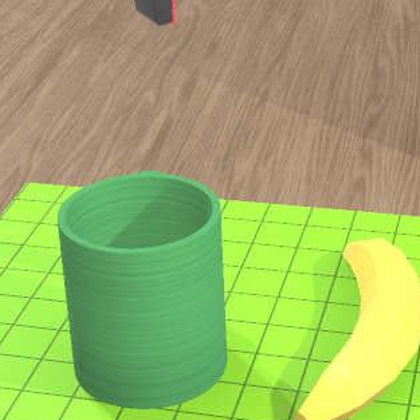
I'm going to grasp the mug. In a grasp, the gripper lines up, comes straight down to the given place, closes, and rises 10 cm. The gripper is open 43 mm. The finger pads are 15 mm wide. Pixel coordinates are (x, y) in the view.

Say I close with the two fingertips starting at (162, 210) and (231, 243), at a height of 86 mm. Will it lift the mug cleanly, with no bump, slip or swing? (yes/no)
no
